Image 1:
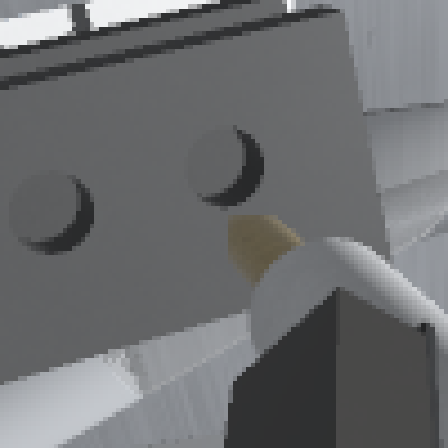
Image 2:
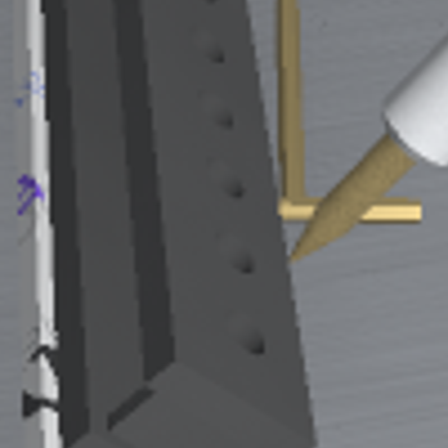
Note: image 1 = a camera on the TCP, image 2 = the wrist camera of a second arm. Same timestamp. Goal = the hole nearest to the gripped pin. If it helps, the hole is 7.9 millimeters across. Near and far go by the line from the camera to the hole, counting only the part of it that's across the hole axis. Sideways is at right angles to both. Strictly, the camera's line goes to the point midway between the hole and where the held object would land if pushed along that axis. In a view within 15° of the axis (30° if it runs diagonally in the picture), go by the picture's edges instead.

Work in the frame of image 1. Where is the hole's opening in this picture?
(225, 167)
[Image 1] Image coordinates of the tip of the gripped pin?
(233, 219)
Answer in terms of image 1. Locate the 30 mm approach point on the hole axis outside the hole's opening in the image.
(338, 228)
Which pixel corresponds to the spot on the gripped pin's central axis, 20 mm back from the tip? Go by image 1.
(300, 287)
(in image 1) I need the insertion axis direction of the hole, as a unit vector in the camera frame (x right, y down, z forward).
[-0.49, -0.26, 0.83]
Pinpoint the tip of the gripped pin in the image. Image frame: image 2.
(291, 260)
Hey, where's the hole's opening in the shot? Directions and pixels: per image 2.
(245, 331)
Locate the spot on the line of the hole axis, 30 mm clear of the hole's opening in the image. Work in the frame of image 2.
(399, 206)
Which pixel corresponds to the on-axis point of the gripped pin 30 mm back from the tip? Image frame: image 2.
(434, 113)
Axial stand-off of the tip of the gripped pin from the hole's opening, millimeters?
12 mm
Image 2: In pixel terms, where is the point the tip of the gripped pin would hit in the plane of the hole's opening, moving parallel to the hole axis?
(233, 308)
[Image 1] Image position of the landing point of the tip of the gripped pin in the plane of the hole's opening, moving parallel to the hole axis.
(194, 195)
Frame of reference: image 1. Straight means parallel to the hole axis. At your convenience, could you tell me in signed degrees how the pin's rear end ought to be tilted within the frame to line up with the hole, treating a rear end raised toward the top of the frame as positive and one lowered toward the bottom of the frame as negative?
+6°
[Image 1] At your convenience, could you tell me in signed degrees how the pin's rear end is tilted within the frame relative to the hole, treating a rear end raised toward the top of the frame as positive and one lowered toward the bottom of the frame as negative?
-6°
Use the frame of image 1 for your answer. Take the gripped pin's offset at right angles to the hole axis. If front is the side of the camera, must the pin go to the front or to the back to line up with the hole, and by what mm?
To the back, 1 mm.
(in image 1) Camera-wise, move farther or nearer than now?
Farther
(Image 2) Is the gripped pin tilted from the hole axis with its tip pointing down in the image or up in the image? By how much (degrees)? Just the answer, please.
down, 6 deg
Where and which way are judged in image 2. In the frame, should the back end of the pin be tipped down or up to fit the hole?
down
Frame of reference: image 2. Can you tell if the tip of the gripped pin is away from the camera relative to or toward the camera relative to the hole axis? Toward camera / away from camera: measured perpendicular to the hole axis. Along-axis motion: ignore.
away
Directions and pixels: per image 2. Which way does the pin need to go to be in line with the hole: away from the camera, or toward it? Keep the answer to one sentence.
It needs to go toward the camera.
